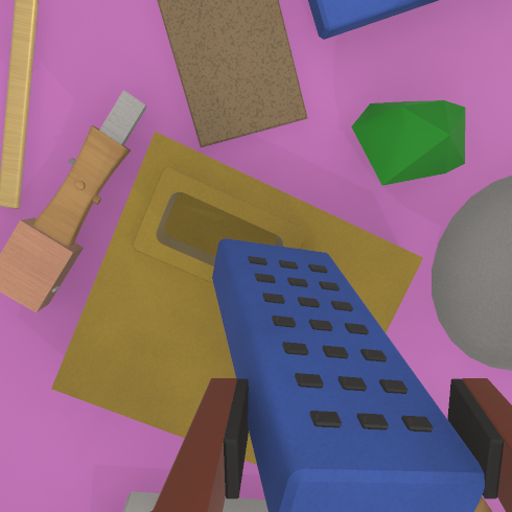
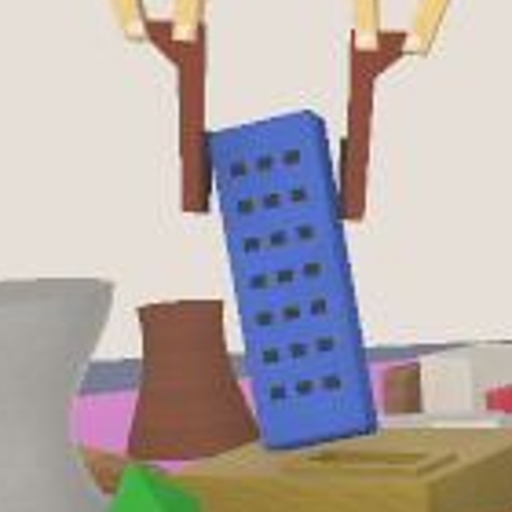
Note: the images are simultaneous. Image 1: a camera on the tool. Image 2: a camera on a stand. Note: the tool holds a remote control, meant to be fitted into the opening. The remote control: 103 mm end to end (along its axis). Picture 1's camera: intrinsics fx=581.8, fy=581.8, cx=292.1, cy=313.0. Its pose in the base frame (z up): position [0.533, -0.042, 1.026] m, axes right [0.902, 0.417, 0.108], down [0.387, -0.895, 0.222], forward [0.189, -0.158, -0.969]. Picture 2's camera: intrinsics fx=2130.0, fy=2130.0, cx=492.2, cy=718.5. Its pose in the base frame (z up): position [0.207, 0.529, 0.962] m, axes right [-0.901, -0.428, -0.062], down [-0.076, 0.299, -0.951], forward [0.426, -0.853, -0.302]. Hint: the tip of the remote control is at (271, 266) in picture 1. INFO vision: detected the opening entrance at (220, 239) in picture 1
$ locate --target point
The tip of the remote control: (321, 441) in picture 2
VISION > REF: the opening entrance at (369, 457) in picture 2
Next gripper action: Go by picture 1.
Swing the remote control's tail end 7° left and 15° toward the top of the picture, pivoting on its tip. Roll it 14° clockwise, as seen from its tail end. Move the remote control 0.0159 m left and 0.0082 m toward the top of the picture. Then push it straight in.

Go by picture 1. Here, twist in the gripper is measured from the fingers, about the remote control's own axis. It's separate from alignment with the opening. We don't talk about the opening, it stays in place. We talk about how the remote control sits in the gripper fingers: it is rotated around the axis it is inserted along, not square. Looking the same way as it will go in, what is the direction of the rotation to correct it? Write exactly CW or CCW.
CCW

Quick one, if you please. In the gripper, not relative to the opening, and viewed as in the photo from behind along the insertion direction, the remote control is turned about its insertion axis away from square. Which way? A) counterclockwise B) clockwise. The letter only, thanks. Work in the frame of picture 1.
B

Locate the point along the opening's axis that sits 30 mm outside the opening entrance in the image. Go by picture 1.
(219, 250)

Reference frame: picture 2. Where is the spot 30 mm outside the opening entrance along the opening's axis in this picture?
(362, 363)

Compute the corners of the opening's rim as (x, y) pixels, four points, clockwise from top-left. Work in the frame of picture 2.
(303, 461), (330, 450), (436, 453), (410, 464)

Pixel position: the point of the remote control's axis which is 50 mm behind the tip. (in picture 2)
(294, 288)

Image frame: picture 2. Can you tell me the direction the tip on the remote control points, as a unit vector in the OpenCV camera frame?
[0.17, 0.98, 0.04]

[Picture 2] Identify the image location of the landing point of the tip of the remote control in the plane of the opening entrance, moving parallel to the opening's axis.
(322, 455)

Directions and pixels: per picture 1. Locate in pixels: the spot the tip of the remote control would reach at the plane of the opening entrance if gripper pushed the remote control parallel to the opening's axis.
(270, 264)
